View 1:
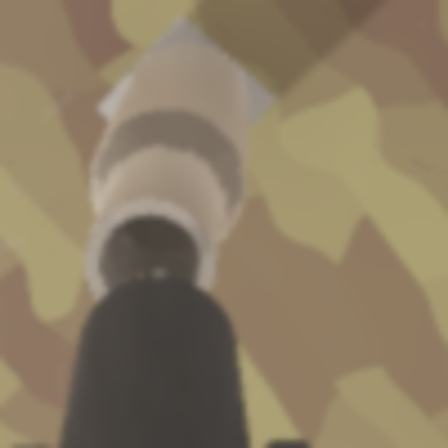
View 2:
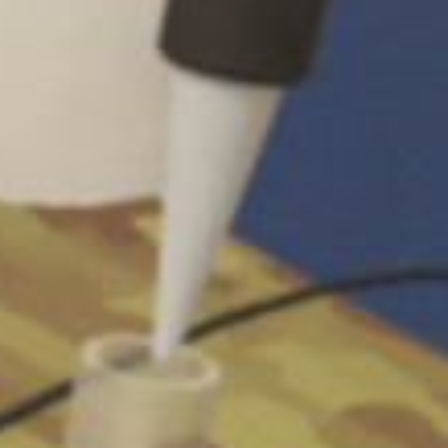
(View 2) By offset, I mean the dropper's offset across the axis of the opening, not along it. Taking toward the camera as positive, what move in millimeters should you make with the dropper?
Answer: -1 mm

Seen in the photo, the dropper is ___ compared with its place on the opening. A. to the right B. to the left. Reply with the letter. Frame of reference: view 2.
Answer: A

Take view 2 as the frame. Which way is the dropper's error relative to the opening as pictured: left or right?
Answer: Right

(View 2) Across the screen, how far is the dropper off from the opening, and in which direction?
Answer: 1 mm to the right

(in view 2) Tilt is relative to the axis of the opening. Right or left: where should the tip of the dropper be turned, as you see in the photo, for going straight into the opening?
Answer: right

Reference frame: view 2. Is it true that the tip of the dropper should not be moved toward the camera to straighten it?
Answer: Yes
